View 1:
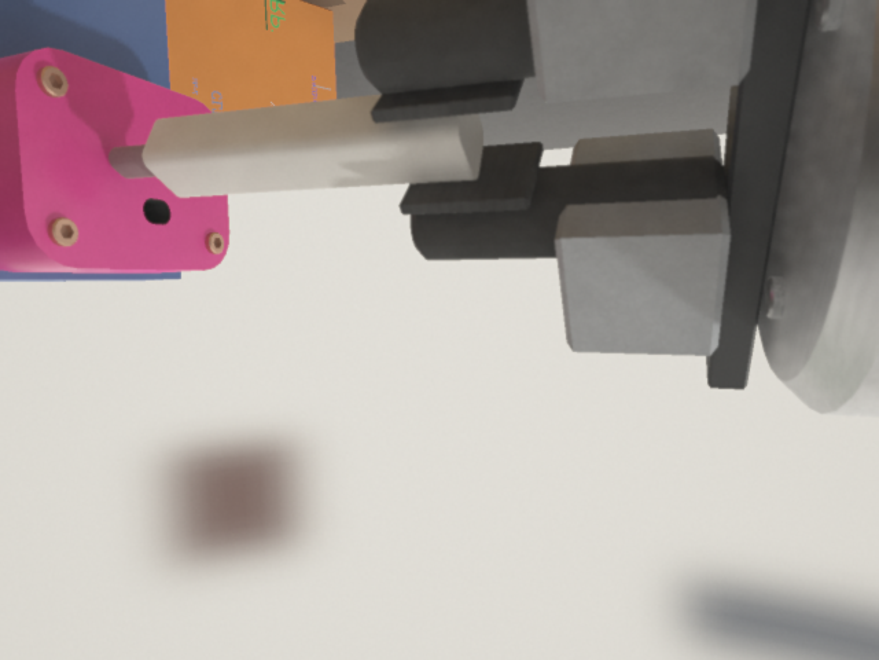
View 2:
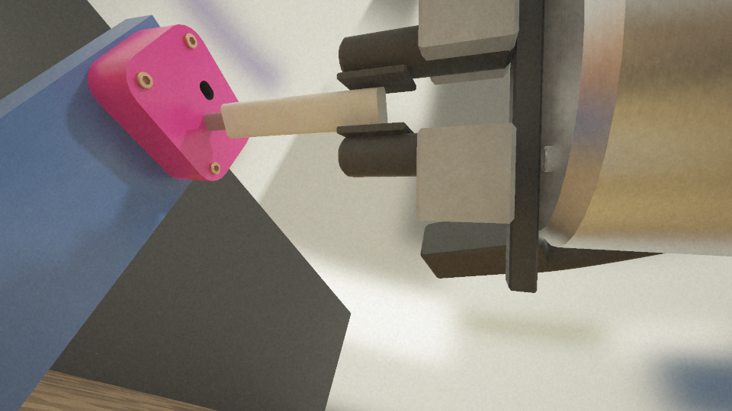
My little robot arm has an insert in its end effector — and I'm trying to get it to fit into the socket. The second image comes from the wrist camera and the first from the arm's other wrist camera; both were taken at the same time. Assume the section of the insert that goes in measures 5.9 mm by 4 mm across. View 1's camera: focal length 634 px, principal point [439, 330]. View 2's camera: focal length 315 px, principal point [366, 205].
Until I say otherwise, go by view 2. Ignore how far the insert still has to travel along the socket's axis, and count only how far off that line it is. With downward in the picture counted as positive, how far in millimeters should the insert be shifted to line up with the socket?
-10 mm

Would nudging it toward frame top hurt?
No

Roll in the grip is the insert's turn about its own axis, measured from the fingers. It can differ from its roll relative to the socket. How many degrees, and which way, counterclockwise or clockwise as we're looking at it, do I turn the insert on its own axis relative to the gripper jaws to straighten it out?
20 degrees clockwise

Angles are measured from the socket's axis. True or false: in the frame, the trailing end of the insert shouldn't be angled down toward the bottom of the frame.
False

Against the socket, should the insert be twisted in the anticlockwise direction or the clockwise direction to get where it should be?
anticlockwise

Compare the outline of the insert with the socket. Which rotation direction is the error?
Clockwise

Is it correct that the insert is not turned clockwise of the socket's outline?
No
